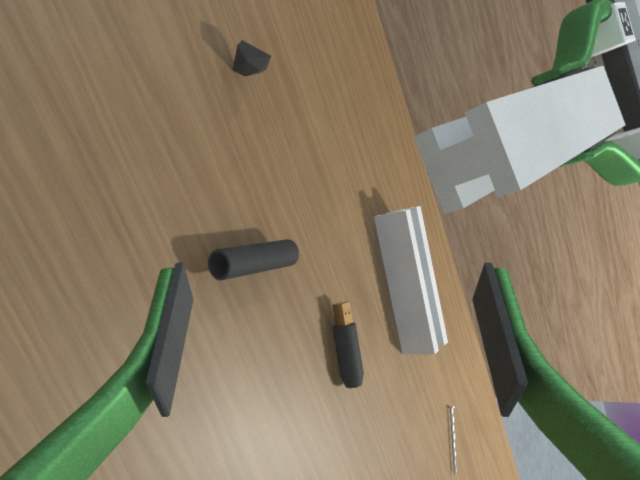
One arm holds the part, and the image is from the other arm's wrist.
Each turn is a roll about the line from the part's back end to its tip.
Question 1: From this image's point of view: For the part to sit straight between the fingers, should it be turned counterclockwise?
no

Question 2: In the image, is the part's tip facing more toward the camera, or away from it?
toward
